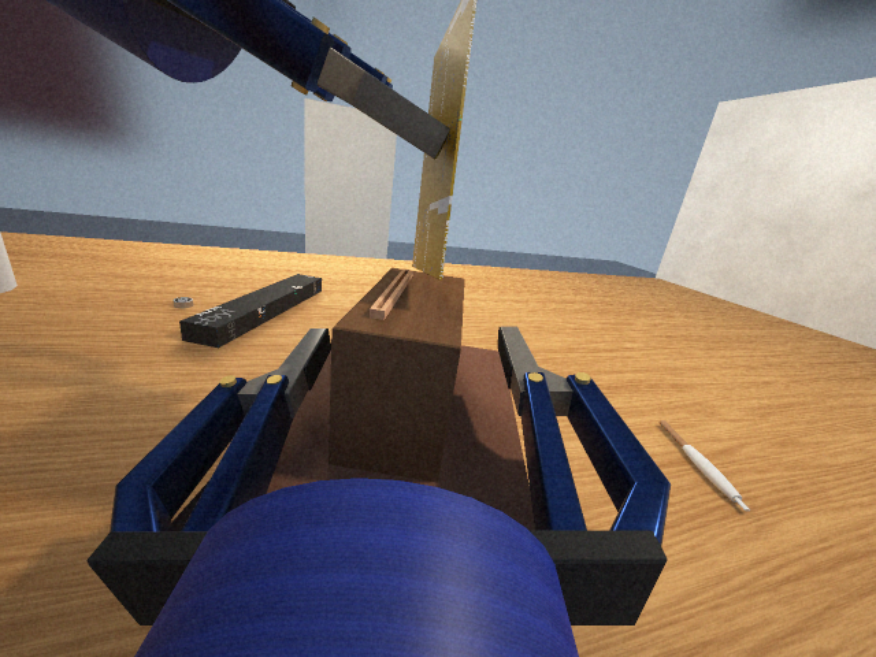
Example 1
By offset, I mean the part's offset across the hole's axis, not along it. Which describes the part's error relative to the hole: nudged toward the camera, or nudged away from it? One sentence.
It's nudged away from the camera.
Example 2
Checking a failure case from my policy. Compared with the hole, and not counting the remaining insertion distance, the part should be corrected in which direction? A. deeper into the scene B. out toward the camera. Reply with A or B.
B
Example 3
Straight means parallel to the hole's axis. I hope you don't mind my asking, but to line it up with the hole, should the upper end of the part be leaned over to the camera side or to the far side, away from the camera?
Camera side
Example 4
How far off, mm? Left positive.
-10 mm
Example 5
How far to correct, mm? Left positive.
10 mm
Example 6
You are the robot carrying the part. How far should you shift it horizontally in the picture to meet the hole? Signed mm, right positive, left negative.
-10 mm
